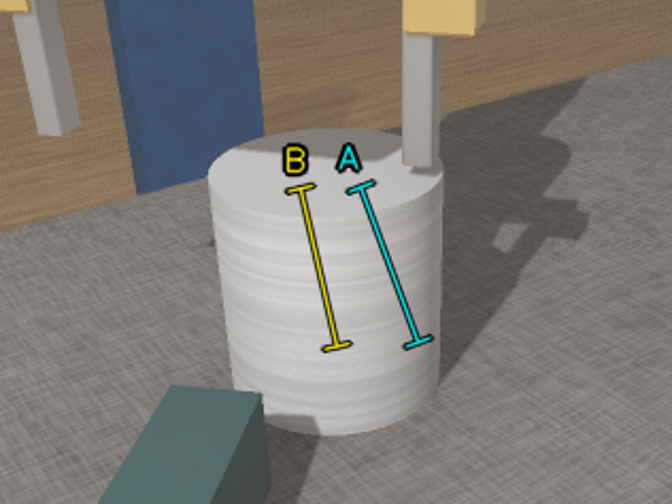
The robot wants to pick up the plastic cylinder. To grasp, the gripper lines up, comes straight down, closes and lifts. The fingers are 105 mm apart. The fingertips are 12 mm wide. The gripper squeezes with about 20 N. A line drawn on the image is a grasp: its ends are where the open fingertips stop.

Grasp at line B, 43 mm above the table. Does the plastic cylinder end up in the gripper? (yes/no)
yes
